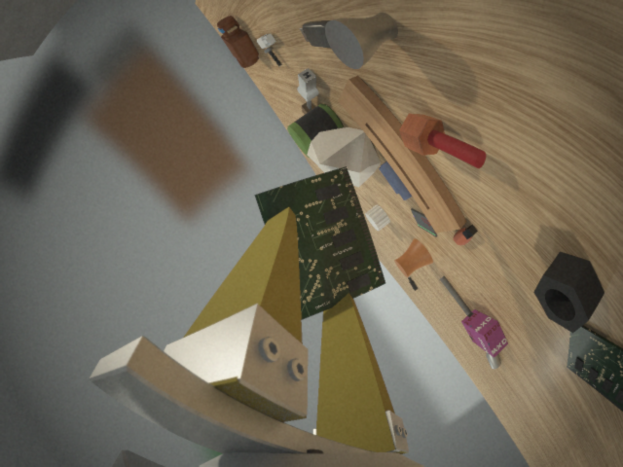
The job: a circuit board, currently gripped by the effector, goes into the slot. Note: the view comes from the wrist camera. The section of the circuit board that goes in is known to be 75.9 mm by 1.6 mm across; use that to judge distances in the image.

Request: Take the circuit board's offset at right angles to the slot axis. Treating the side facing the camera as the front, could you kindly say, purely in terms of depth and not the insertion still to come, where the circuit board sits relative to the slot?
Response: In front of it

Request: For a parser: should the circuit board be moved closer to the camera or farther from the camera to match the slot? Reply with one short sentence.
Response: It should be moved farther from the camera.

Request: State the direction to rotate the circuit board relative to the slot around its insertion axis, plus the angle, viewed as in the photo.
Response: counterclockwise, 3°

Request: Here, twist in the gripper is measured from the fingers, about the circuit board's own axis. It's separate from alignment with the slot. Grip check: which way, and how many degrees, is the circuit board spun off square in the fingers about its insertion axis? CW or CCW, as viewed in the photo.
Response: CCW 19°

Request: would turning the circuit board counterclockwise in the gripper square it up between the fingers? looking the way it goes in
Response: no

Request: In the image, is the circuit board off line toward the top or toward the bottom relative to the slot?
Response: Toward the bottom

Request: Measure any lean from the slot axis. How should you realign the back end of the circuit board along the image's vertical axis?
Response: Tilt it down
